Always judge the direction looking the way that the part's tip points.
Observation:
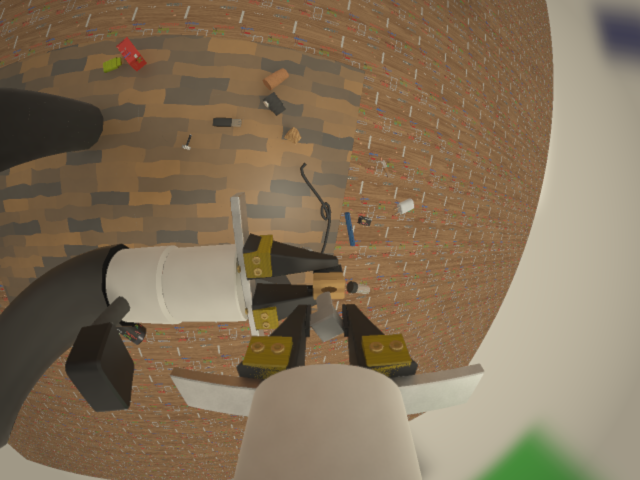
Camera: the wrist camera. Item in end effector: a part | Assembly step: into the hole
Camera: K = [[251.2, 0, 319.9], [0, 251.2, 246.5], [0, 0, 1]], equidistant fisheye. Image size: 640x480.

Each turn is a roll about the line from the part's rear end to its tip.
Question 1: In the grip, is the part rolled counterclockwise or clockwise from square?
Counterclockwise
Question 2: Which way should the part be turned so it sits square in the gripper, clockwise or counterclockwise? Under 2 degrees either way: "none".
Clockwise
